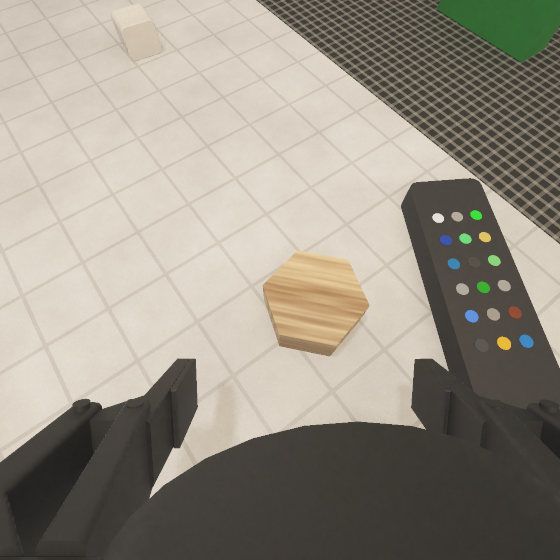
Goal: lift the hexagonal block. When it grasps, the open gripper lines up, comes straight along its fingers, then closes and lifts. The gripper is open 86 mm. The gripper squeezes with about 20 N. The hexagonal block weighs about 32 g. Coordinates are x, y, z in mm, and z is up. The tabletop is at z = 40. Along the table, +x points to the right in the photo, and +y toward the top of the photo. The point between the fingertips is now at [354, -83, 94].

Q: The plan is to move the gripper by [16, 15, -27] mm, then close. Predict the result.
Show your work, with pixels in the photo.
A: Open fingertips: [244, 361] and [420, 361]
Their height above the table: 27 mm
Way in: clear.
Between the pads: nothing. They close 8 mm short of it.
Answer: The fingers miss it, and close on air.
